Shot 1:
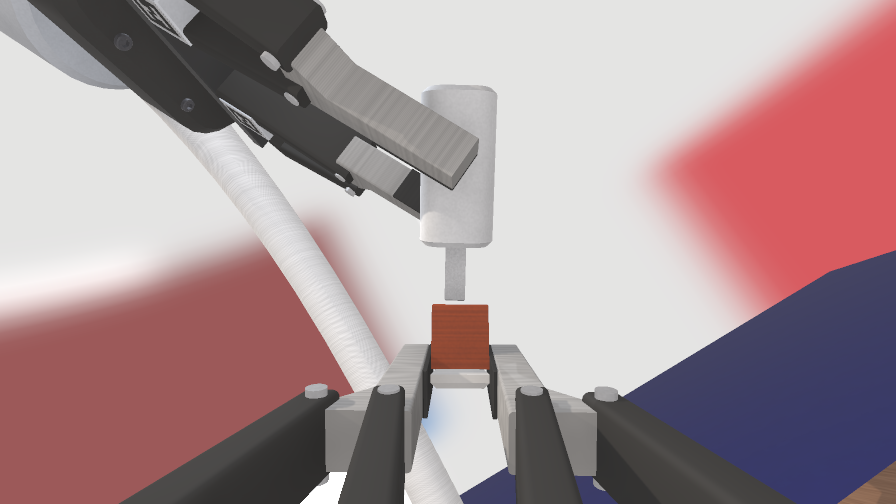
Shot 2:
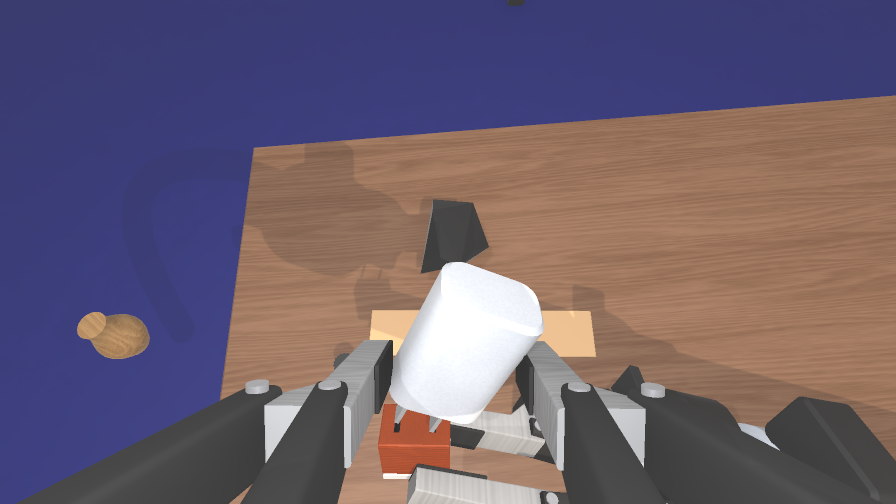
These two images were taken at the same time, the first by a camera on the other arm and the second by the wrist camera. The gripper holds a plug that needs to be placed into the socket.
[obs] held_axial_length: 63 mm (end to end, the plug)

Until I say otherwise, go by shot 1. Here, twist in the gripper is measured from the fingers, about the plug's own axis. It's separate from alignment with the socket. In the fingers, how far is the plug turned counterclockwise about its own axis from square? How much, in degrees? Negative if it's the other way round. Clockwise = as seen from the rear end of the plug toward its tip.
0
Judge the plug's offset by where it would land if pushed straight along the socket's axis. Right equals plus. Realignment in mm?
1.7 mm
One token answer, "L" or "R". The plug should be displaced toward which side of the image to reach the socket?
R
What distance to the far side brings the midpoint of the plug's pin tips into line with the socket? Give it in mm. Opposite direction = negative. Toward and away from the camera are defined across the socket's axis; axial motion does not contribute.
-0.1
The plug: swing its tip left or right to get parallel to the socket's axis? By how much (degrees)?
Right, 1°
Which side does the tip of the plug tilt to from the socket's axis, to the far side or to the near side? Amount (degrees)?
Far side, 24°
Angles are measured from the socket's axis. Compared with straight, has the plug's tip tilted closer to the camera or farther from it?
Farther from the camera.
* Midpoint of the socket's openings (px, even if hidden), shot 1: (460, 309)
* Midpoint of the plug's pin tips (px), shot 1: (455, 295)
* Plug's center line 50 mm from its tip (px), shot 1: (458, 137)
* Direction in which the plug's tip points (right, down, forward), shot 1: [-0.02, 0.99, 0.15]
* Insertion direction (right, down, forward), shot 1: [-0.01, 0.97, -0.26]
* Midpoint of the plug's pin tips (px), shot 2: (414, 420)
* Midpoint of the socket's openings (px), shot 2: (415, 423)
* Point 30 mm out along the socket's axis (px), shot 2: (410, 368)
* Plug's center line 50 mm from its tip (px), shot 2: (475, 324)
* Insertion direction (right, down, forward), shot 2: [0.01, 0.81, 0.59]
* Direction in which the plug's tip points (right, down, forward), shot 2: [-0.40, 0.75, 0.53]
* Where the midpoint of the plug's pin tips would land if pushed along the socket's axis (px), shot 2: (414, 427)
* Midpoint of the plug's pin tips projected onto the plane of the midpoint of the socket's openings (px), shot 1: (454, 309)
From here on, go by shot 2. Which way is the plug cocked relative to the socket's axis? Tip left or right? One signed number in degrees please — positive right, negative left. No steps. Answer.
-23
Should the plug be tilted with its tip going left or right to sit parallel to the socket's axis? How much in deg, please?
Right, 23°
